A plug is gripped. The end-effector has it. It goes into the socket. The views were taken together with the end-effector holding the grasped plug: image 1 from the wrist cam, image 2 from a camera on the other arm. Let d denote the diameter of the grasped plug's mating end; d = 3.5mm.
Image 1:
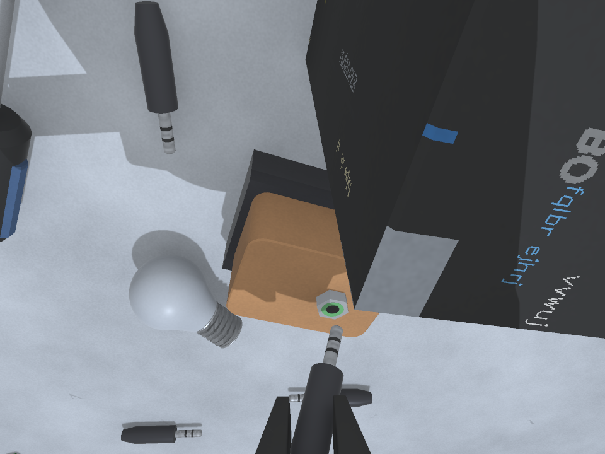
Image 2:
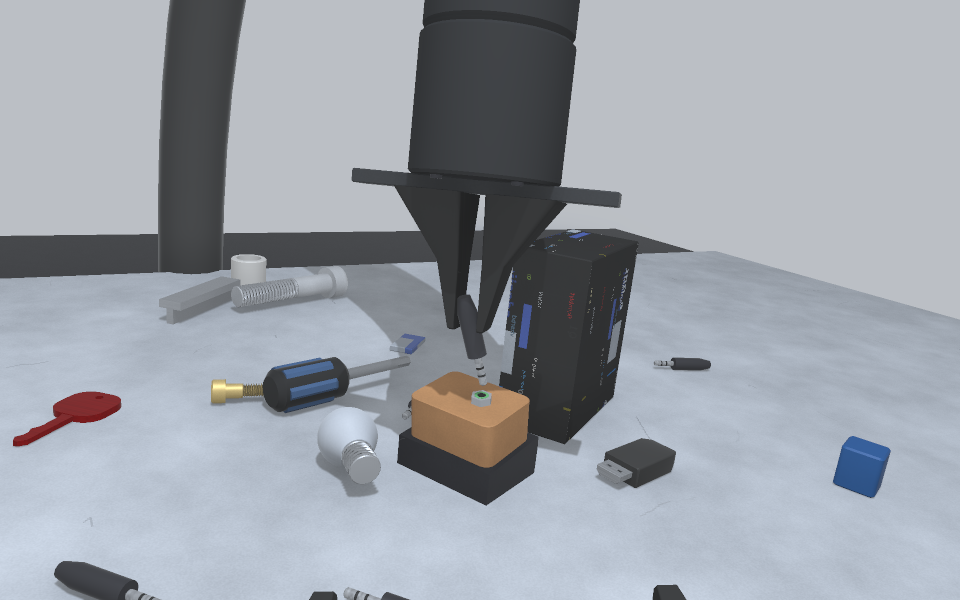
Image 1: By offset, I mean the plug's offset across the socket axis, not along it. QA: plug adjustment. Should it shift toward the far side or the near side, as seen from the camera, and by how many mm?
Near side, 1 mm

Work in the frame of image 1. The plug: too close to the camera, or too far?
Too far

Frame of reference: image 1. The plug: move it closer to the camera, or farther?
Closer

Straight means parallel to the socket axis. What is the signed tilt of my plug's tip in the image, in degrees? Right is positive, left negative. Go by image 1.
15°

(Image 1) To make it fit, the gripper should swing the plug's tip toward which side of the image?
Left

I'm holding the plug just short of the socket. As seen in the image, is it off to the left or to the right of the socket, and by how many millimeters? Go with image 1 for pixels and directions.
To the right, 1 mm

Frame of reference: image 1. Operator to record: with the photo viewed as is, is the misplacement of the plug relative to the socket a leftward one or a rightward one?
Rightward

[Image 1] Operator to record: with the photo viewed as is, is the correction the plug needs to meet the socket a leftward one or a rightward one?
Leftward
